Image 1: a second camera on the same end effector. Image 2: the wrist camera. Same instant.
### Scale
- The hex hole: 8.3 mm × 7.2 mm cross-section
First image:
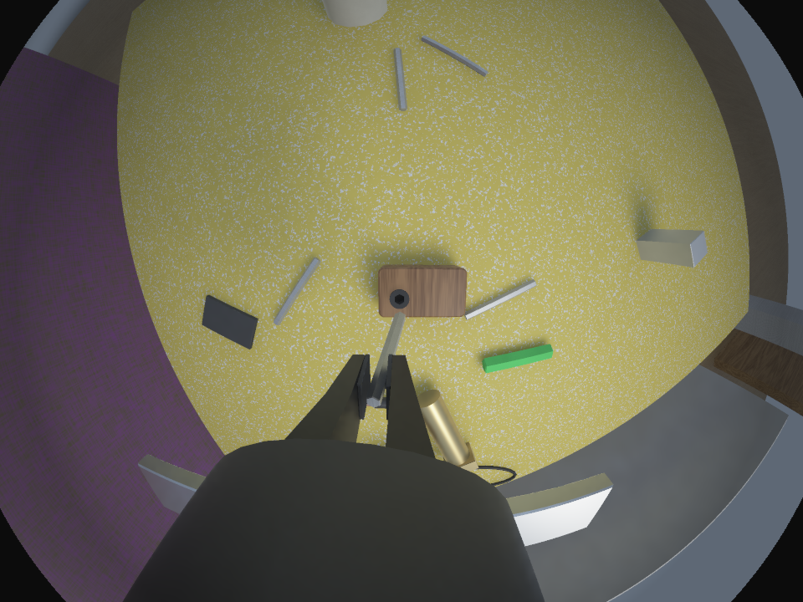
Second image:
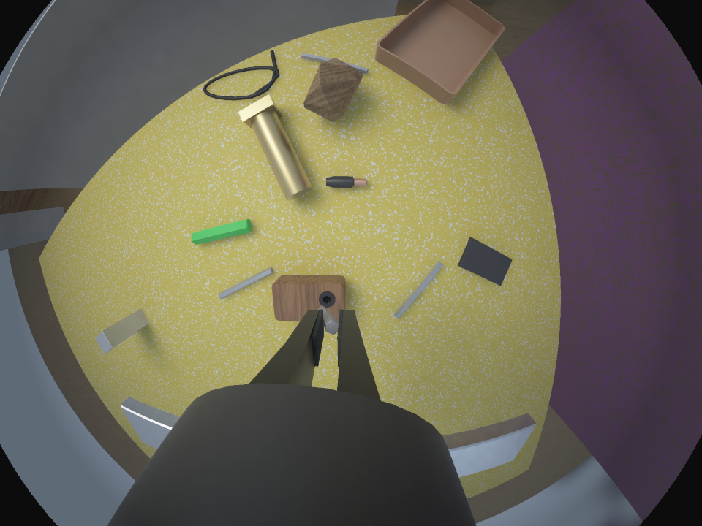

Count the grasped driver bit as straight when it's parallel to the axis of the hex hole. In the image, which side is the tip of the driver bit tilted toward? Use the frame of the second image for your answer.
Left
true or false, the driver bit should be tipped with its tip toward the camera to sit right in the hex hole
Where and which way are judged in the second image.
true
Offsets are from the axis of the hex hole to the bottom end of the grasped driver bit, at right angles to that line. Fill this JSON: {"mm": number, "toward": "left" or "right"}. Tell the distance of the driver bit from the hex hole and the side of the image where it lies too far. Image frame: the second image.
{"mm": 1.5, "toward": "left"}
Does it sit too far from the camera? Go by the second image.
No.
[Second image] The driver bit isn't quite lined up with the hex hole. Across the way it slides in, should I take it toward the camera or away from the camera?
away
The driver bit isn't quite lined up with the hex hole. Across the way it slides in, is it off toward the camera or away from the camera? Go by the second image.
toward
